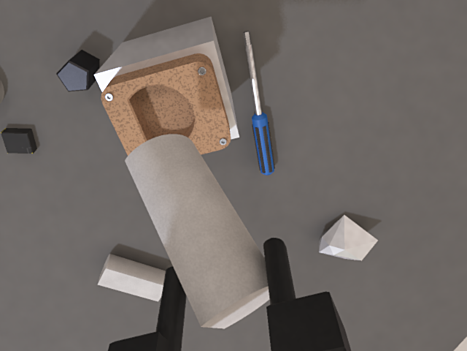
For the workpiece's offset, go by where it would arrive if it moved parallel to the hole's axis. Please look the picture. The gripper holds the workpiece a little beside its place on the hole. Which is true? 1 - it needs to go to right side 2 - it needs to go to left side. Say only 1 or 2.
2

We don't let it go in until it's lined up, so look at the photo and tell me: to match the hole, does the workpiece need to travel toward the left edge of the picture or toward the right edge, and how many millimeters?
Toward the left edge, 4.8 mm

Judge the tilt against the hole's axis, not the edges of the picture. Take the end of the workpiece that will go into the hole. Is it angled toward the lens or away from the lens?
Toward the lens

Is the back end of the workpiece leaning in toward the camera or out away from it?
away

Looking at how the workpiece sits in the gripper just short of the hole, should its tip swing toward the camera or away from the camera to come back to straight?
Its tip should swing 14° away from the camera.

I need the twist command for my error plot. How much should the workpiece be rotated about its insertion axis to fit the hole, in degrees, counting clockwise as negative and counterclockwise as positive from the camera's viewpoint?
-8°

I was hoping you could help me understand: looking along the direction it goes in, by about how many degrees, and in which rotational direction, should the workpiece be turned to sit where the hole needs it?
8° clockwise

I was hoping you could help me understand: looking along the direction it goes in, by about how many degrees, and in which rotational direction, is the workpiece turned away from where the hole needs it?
8° counterclockwise

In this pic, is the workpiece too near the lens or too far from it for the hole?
Too near

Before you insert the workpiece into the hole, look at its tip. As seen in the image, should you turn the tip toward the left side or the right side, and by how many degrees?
The right side, 31 degrees

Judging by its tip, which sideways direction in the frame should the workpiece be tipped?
Right
